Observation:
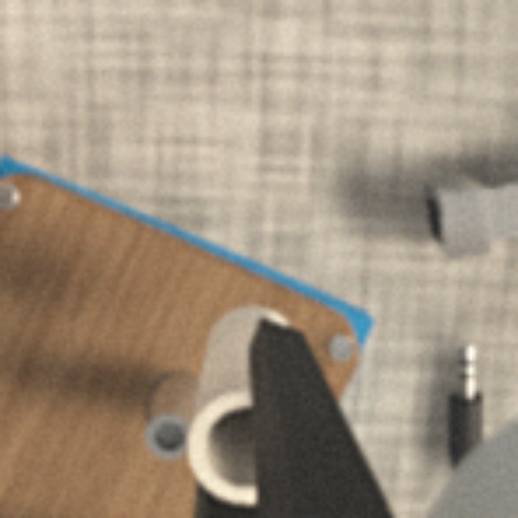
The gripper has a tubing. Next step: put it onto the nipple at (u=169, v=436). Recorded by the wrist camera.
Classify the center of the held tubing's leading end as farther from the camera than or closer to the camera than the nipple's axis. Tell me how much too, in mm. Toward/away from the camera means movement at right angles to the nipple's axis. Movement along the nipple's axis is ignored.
21 mm closer
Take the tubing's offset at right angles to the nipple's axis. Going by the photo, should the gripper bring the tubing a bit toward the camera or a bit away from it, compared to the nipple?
A bit away from the camera, 21 mm.
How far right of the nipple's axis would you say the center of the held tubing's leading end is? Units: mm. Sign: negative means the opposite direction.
+14
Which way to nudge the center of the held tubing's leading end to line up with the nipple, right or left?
left
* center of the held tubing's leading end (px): (252, 350)
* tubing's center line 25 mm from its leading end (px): (250, 388)
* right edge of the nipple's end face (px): (193, 440)
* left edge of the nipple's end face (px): (145, 433)
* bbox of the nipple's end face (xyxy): [145, 413, 193, 459]
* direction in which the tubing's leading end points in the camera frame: [0.17, -0.28, 0.94]
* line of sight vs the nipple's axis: 21 degrees
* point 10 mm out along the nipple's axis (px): (164, 454)
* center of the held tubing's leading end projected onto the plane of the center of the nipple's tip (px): (252, 349)
